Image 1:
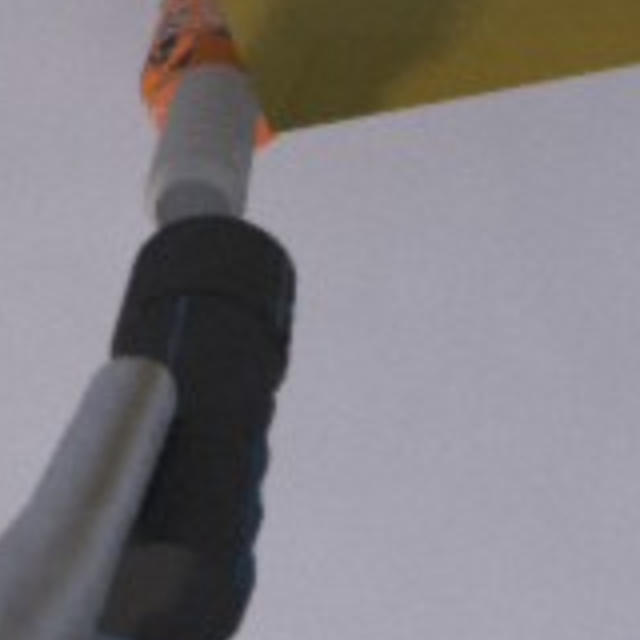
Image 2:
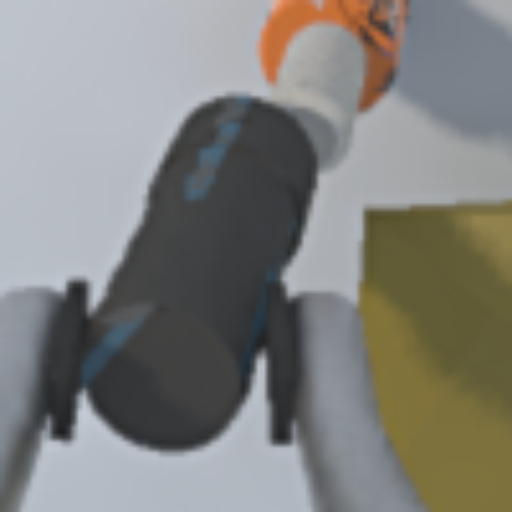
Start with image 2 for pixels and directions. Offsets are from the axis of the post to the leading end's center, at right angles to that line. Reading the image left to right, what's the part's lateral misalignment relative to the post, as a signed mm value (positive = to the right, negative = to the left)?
-5 mm
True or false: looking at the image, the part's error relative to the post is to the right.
False
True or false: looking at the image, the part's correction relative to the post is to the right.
True
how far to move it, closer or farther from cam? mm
closer, 3 mm
